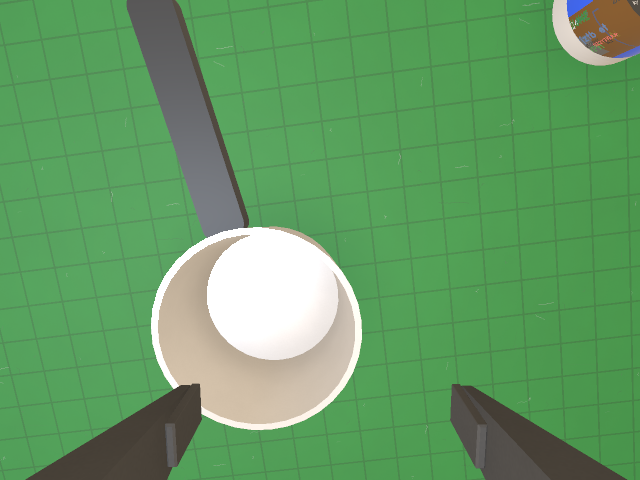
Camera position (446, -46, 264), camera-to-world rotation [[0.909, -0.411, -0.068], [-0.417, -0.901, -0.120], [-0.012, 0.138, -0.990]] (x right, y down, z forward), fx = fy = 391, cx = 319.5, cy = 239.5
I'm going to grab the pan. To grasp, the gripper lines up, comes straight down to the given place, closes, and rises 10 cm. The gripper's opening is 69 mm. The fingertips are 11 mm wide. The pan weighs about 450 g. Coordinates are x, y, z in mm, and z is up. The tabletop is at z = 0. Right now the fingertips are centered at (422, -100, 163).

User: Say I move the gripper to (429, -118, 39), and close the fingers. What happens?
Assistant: It's held firmly, and lifts cleanly.

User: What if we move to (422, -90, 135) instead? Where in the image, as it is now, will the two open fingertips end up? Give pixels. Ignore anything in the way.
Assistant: (213, 334) and (414, 334)
